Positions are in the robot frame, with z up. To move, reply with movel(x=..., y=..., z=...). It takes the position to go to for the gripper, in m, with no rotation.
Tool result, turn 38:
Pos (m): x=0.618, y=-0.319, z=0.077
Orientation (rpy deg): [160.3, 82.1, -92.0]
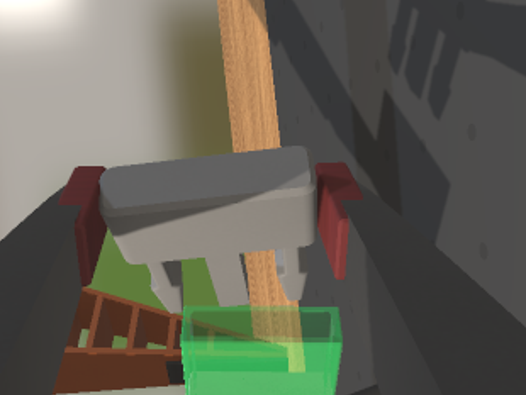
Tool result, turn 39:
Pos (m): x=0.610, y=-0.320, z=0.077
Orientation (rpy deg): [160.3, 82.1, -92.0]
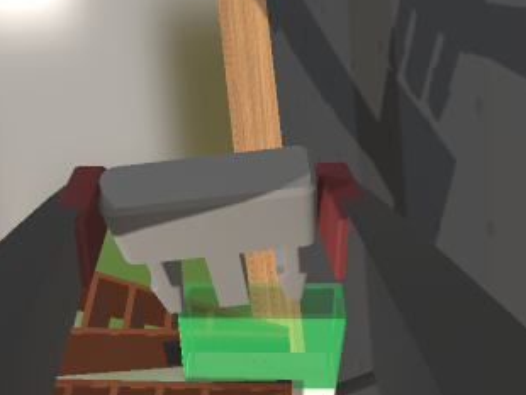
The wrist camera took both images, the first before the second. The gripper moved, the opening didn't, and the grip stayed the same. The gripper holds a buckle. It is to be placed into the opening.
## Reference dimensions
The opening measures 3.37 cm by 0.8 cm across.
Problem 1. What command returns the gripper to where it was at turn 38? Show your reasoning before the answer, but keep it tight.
Now at x=0.610, y=-0.320, z=0.077
Move by x=0.008, y=0.001, z=0.000
x: 0.610 + 0.008 = 0.618
y: -0.320 + 0.001 = -0.319
z: 0.077 + 0.000 = 0.077
=> movel(x=0.618, y=-0.319, z=0.077)
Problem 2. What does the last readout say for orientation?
[160.3, 82.1, -92.0]
